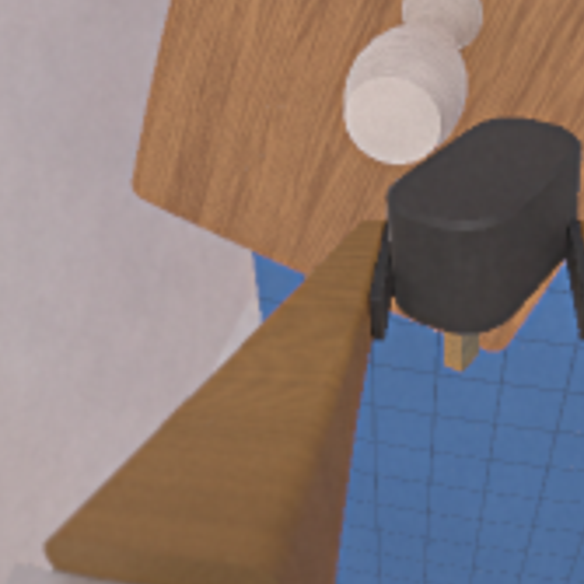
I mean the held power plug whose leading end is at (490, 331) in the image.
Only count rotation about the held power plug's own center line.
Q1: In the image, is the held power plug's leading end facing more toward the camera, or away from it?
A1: Away
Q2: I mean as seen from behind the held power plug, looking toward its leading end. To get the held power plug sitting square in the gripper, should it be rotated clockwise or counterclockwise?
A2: Counterclockwise
